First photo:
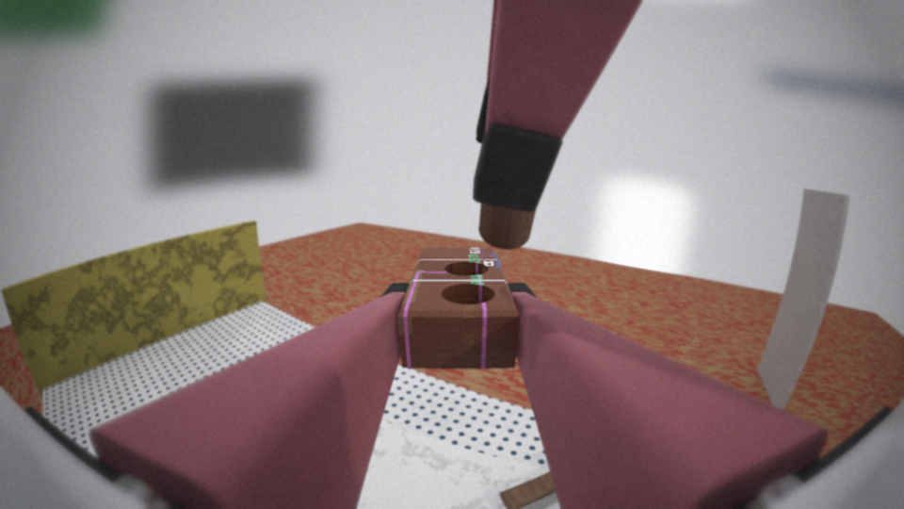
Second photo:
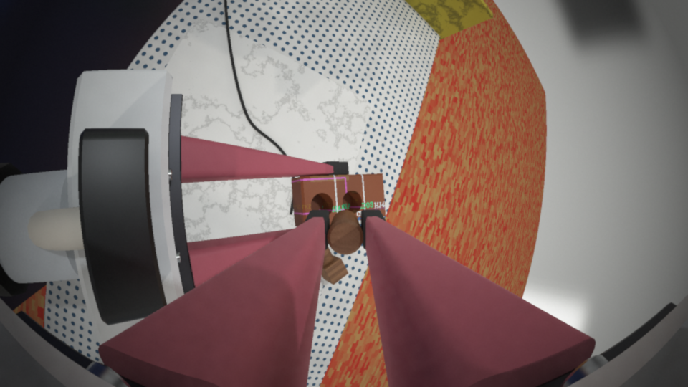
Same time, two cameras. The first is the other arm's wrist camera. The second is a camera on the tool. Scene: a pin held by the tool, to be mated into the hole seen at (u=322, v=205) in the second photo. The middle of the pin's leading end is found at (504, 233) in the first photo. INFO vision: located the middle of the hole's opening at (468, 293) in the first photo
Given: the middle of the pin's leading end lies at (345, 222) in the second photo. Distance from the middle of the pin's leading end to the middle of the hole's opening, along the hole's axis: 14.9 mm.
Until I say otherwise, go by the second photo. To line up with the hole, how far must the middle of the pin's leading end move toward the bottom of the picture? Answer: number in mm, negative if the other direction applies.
-9

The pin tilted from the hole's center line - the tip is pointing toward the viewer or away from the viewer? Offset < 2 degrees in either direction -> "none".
away

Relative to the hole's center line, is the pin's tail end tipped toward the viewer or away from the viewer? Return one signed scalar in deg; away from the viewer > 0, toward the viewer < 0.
-31.1

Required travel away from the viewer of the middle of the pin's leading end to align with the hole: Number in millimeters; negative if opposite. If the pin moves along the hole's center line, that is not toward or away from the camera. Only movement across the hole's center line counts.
-7

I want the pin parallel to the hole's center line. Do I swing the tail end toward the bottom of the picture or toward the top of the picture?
up

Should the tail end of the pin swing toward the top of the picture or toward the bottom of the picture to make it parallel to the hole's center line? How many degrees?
up, 6.5 degrees
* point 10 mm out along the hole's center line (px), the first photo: (468, 256)
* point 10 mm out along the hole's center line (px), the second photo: (330, 205)
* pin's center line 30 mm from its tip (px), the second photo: (345, 233)
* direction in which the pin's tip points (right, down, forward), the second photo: [-0.02, -0.04, 1.00]
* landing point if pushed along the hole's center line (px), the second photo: (331, 221)
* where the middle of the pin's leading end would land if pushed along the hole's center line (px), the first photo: (502, 285)

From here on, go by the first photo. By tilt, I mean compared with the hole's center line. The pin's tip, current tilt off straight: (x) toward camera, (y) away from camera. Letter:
y

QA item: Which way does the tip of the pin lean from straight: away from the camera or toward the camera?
The tip leans 31.5° away from the camera.
